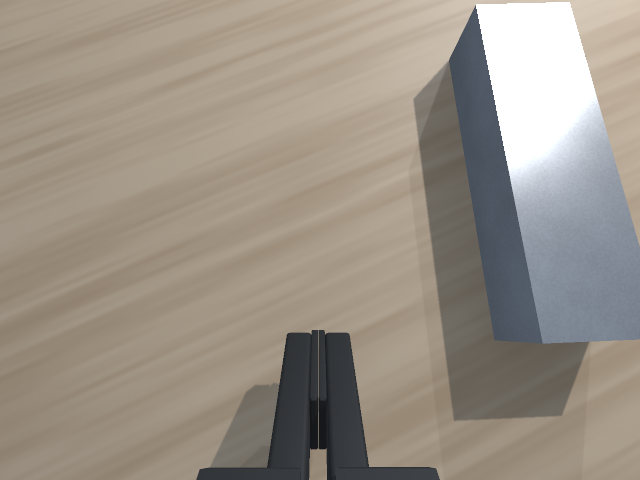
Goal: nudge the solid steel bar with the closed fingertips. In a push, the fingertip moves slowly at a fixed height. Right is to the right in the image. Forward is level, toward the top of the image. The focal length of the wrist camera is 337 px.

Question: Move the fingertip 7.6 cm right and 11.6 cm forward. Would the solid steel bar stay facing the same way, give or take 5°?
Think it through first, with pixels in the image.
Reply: The push goes from (318, 351) to (503, 52).
In the image, it goes mostly up.
The center of mass is at (532, 167).
The push's line passes left of the center of mass.
Pushing up, left of the center of mass, turns it clockwise.
Answer: No

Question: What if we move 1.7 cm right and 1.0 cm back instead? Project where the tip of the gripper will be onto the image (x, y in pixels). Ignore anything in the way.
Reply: (373, 385)

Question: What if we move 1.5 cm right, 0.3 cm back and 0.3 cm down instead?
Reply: (362, 358)

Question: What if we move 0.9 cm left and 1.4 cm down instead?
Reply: (293, 348)

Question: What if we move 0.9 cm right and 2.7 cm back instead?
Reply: (349, 446)

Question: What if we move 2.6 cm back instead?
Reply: (318, 441)
